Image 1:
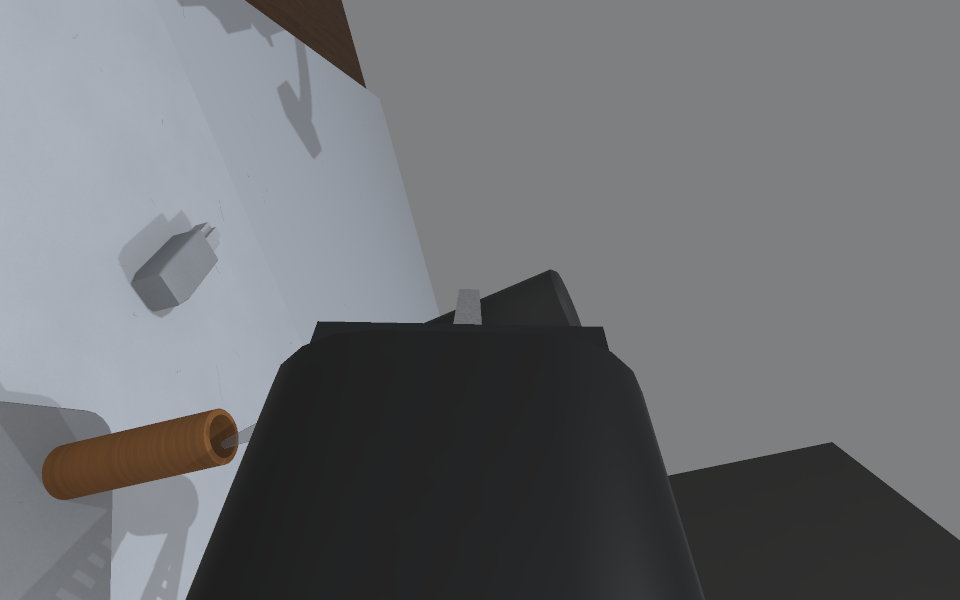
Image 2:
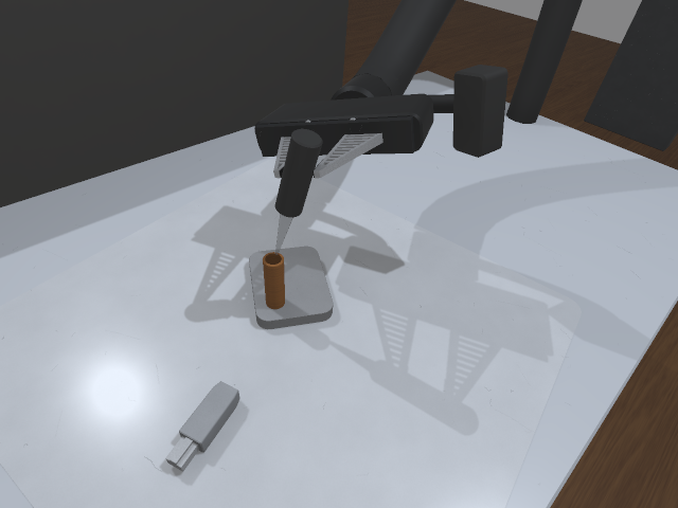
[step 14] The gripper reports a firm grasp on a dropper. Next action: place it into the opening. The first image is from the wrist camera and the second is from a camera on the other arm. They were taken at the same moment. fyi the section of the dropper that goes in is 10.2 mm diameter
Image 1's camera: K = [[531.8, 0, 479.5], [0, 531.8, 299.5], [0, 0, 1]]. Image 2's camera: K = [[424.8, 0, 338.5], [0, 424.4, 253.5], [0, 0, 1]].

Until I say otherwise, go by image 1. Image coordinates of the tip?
[224, 444]
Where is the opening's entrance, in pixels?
[223, 436]
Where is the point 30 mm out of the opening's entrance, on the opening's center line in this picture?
[325, 412]
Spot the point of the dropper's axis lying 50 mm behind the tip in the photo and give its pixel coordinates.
[382, 380]
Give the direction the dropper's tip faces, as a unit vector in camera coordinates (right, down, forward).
[-0.89, 0.38, 0.24]
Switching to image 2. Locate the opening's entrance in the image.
[273, 258]
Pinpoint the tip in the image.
[276, 253]
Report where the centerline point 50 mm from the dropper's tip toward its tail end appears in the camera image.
[290, 202]
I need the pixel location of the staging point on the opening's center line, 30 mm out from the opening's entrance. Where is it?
[271, 227]
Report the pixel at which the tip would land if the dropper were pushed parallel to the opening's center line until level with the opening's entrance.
[276, 255]
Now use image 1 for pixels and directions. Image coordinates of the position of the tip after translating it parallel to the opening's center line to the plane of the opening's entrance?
[217, 446]
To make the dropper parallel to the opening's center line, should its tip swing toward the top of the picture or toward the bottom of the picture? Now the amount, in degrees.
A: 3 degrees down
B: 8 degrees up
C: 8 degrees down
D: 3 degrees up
B
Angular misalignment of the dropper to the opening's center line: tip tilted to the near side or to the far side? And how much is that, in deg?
far side, 10 degrees
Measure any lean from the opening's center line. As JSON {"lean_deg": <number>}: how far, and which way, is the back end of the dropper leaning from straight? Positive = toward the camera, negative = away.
{"lean_deg": 10}
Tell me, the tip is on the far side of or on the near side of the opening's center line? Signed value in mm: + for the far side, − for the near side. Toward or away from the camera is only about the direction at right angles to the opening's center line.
-3.2
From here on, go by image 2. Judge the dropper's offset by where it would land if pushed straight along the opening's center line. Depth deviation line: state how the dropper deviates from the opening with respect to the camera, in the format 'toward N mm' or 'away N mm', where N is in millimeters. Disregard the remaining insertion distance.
away 3.1 mm
